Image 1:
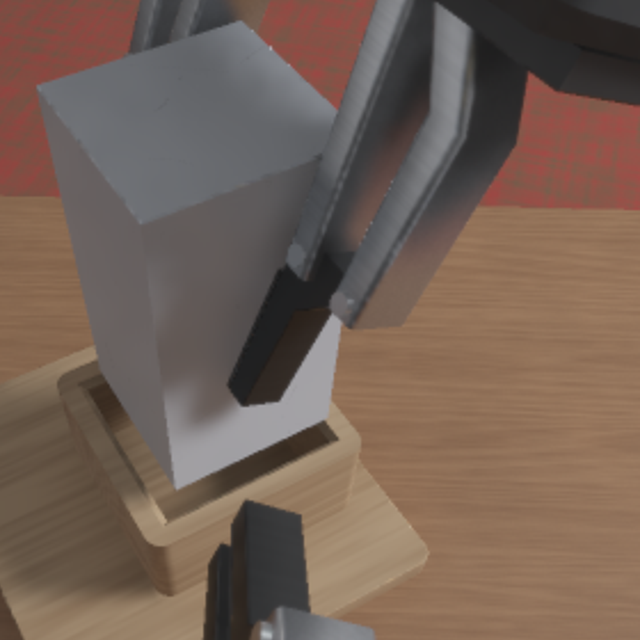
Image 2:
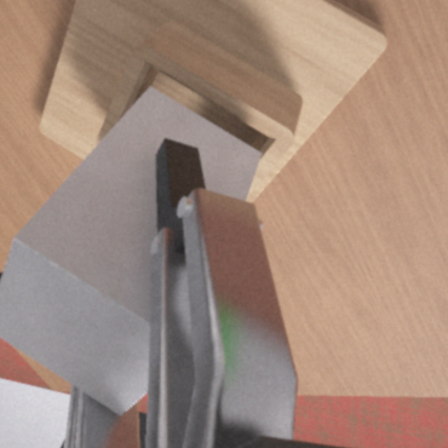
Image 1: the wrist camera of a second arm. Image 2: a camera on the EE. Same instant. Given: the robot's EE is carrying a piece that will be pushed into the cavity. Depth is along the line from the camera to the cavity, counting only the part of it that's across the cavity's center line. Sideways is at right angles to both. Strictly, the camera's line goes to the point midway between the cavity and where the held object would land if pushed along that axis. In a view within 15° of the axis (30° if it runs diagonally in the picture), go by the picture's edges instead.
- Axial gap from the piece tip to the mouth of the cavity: 6.2 mm

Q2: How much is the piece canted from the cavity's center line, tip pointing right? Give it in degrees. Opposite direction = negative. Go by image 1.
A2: 0.0
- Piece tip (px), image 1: (211, 394)
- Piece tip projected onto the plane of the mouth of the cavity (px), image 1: (212, 408)

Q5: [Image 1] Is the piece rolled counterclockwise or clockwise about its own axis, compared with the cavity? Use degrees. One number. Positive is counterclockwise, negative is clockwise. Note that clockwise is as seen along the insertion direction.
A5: 0.0
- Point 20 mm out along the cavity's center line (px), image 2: (161, 179)
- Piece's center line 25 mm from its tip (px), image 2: (156, 199)
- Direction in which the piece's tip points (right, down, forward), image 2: [0.39, -0.55, 0.74]
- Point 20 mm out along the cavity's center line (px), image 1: (202, 364)
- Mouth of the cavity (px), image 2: (178, 152)
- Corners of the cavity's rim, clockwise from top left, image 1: (85, 385), (238, 320), (330, 438), (166, 517)

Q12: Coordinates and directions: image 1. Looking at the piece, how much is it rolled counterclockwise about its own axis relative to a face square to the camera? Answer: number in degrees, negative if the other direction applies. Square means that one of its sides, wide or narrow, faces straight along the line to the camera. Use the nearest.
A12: 26.5
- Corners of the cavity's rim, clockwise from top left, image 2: (148, 67), (269, 140), (203, 222), (104, 162)
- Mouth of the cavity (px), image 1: (205, 411)

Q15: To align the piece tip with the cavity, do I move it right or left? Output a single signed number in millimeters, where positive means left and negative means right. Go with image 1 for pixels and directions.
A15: 2.0

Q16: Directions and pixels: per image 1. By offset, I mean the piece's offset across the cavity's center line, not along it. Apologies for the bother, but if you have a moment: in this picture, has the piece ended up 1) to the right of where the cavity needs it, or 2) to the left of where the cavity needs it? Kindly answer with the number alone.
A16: 1
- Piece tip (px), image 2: (178, 162)
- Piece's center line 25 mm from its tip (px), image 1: (208, 332)
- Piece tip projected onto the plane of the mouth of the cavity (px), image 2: (183, 155)
